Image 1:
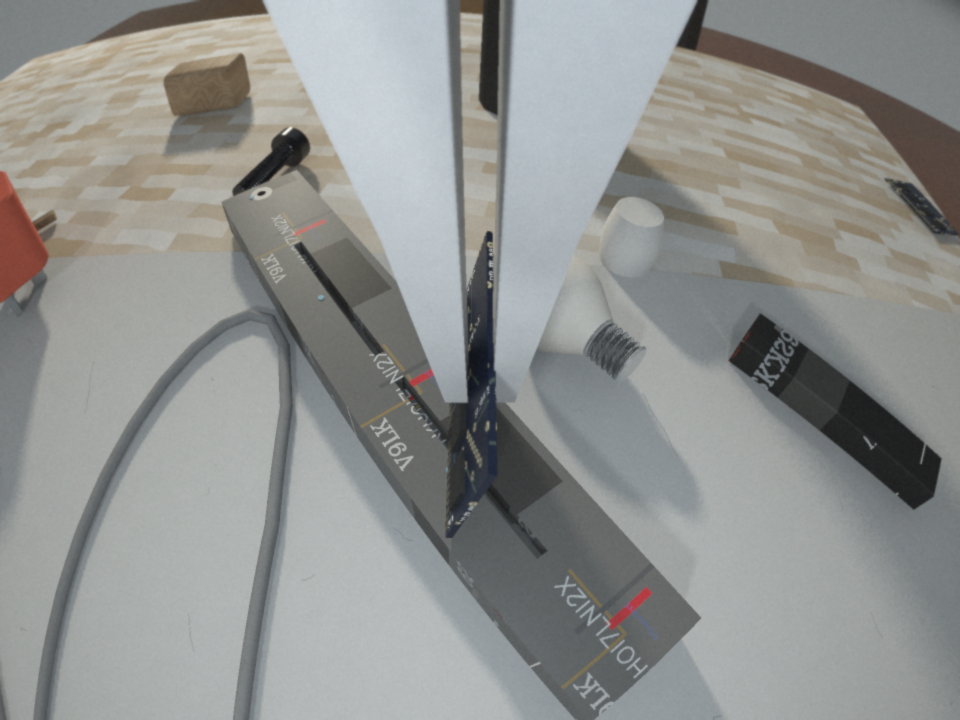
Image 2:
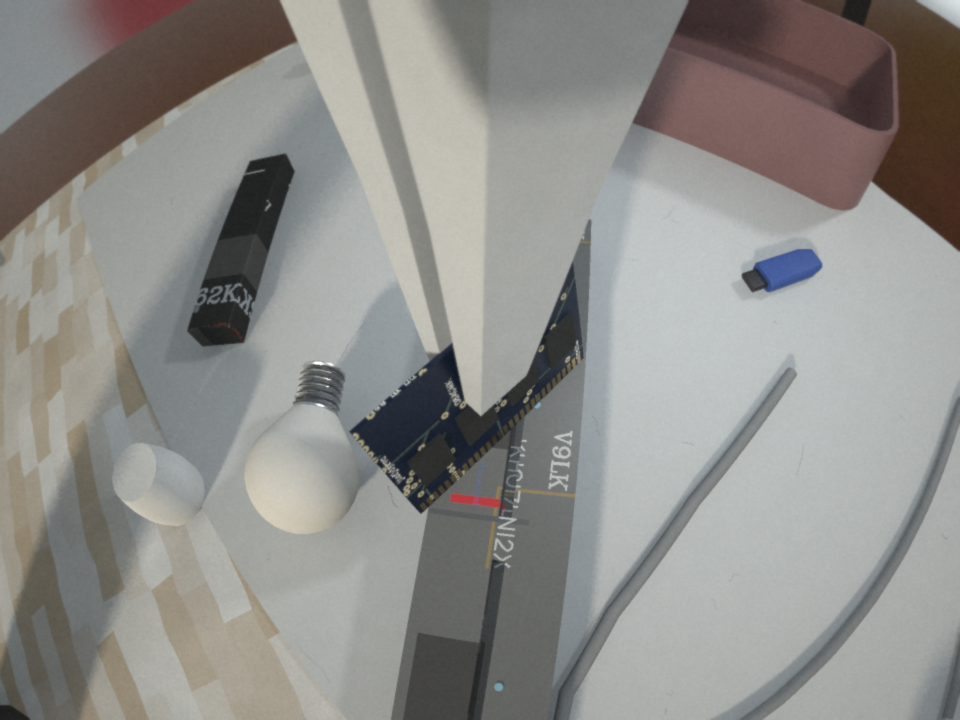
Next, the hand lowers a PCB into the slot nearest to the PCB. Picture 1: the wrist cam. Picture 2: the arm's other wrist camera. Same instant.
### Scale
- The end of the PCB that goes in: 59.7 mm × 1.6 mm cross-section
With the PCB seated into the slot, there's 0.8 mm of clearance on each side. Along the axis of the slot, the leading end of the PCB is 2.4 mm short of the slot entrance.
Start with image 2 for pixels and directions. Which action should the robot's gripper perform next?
Swing the PCB's back end 6 deg right and 10 deg to the near side, pivoting on its bottom. Twist it 37 deg counterclockwise, as seen from its back end. Shift the PCB 4.7 mm right and 8.3 mm to the far side. Then push it straight in.
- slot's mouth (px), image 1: [464, 460]
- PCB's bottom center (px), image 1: [451, 425]
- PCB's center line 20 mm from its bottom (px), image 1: [468, 384]
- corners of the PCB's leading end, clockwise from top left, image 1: [452, 335], [457, 336], [452, 534], [445, 534]
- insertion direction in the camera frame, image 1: [-0.05, 0.60, 0.80]
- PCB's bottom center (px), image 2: [505, 431]
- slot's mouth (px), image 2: [520, 403]
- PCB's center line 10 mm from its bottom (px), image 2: [498, 411]
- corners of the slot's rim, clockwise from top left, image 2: [526, 307], [537, 308], [511, 517], [498, 516]
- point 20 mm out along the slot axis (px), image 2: [516, 368]
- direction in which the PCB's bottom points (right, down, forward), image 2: [0.22, 0.60, 0.77]
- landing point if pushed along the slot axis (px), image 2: [506, 434]
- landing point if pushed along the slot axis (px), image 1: [451, 429]

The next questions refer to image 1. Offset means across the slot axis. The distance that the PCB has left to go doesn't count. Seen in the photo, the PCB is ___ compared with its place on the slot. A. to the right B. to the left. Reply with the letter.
B

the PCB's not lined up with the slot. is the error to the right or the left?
to the left
